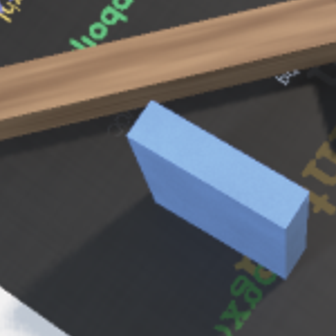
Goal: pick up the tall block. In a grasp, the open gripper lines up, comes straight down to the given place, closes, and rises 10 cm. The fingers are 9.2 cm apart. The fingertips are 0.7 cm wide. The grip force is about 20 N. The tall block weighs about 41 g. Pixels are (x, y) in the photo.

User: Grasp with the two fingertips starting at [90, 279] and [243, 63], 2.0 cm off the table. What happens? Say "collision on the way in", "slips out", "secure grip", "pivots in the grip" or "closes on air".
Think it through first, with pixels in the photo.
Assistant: Way in: clear.
The fingers overlap it by 4.4 cm from their tips.
Width at the pads: 1.2 cm
Once gripped, the pads press on it head-on.
Weight: about 41 g
Center of mass: [224, 197], 2.6 cm horizontally from the middle of where it's gripped
The pads can hold that.
Answer: secure grip
